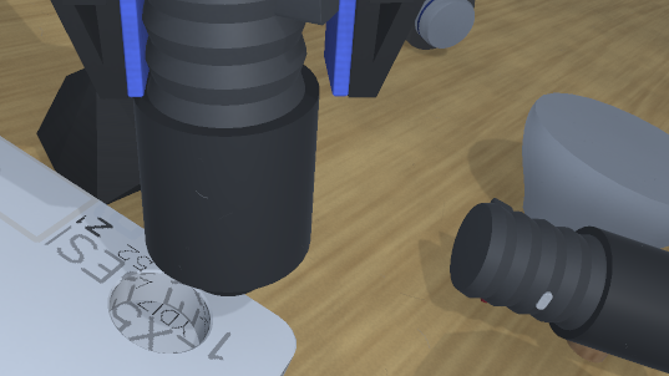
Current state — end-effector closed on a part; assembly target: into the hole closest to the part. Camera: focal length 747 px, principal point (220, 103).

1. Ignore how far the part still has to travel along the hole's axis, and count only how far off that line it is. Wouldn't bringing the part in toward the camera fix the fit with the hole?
Yes

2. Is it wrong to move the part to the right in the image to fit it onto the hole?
Yes

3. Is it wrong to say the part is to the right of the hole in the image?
No

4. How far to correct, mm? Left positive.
9 mm

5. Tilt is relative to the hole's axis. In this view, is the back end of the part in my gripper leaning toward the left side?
Yes

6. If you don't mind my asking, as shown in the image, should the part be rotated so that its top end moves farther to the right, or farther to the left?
Its top end should move 16.8° farther to the right.

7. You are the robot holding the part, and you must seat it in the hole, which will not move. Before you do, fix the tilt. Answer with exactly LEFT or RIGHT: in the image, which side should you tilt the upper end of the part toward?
RIGHT
